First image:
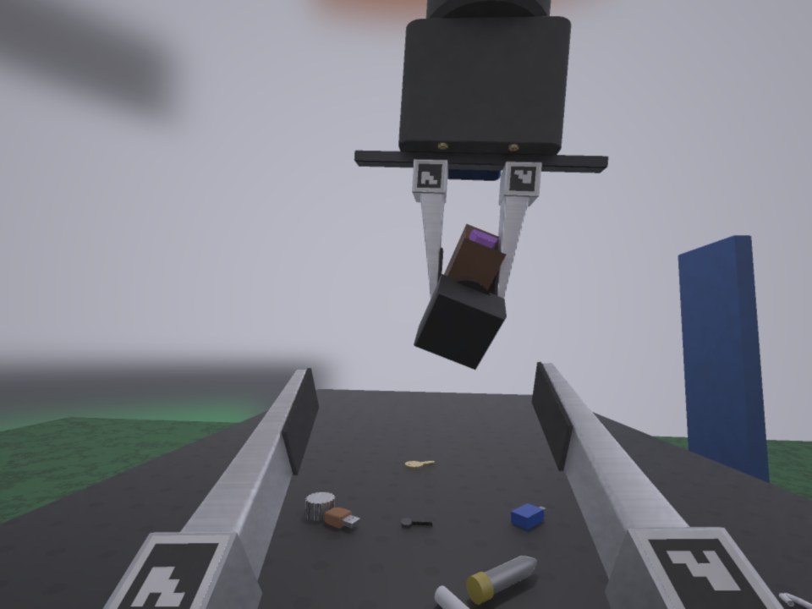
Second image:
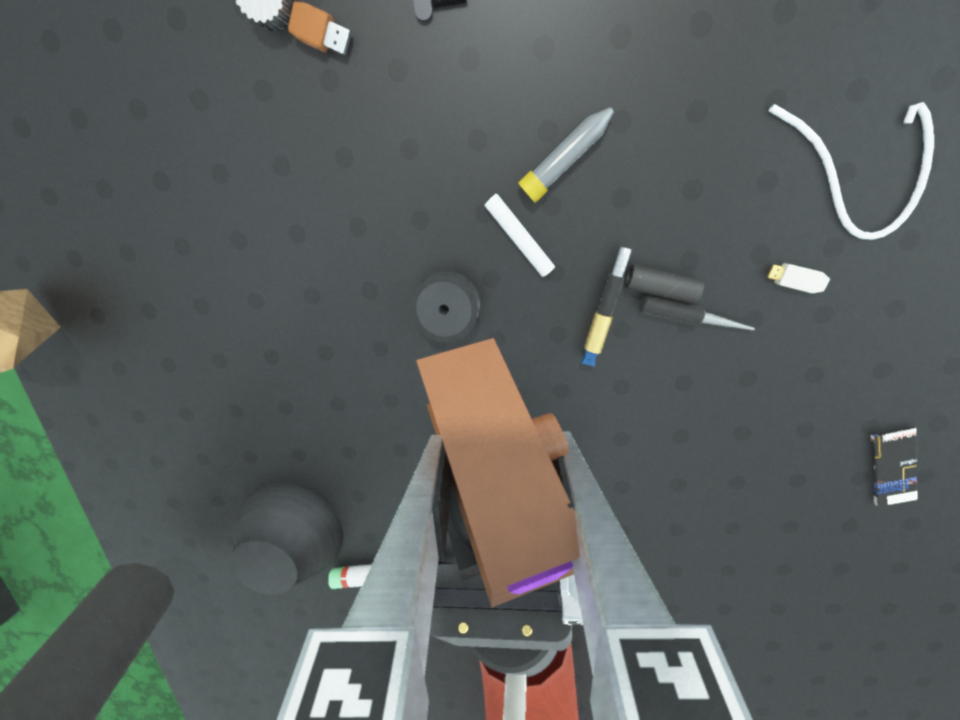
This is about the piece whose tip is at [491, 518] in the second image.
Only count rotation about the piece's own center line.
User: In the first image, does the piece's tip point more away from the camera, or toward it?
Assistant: toward
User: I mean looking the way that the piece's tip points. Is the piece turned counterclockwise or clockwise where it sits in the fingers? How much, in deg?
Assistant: counterclockwise, 18.9°
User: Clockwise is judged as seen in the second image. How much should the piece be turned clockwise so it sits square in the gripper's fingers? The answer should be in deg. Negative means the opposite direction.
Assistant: 18.9
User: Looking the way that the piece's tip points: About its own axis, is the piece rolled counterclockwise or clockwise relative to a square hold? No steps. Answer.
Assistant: counterclockwise
